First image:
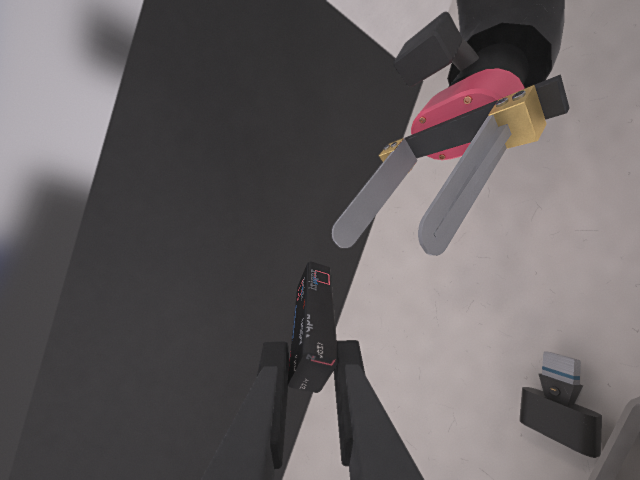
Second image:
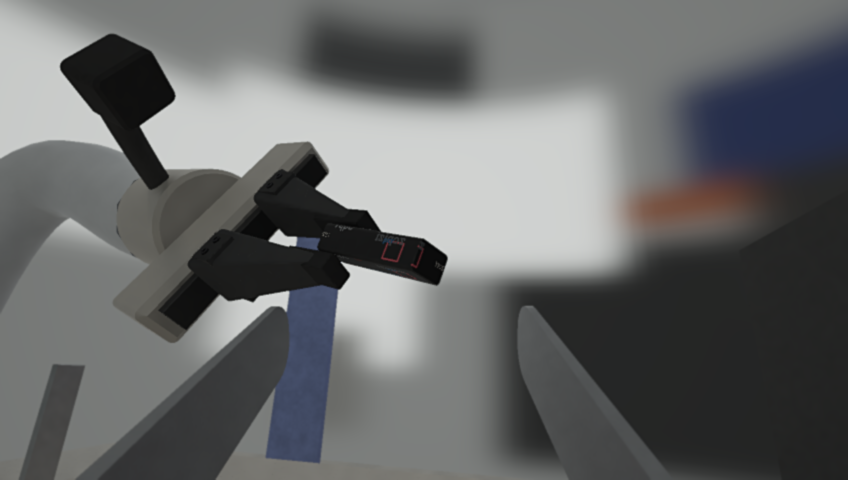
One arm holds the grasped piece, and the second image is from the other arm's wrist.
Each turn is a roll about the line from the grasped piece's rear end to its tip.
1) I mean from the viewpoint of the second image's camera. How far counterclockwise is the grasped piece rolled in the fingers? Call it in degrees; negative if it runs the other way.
20
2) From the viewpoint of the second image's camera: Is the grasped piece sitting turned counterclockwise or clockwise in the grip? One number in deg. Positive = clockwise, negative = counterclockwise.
-20
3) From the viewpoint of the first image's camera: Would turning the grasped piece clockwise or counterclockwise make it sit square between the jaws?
counterclockwise
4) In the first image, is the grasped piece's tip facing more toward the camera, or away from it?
away
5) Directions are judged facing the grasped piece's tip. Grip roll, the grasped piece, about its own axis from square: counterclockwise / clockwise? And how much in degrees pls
counterclockwise, 20°
